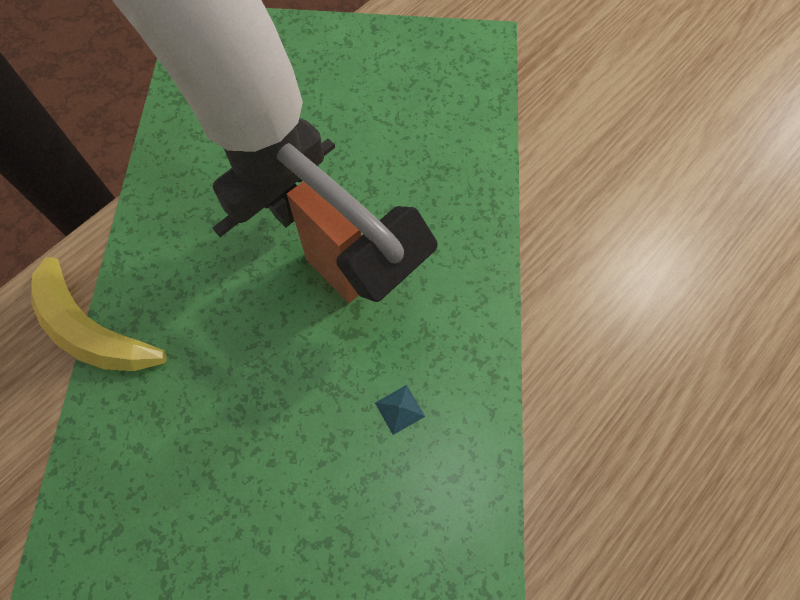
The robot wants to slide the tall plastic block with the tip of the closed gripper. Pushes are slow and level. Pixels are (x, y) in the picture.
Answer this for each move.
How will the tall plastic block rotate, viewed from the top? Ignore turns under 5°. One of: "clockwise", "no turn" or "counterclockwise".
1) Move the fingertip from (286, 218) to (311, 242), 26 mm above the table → no turn
